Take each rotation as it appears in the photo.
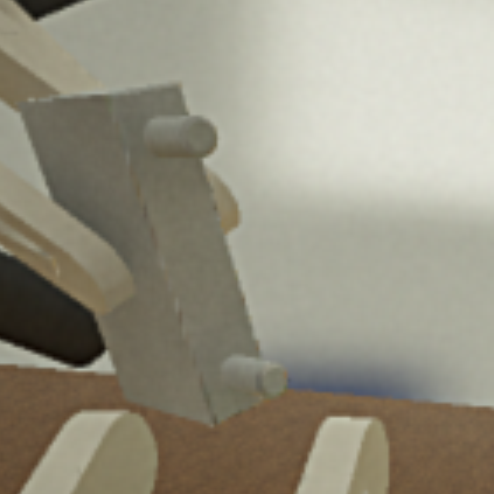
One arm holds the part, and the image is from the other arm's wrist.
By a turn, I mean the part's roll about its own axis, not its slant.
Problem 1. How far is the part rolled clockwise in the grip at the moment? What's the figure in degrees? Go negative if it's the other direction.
15
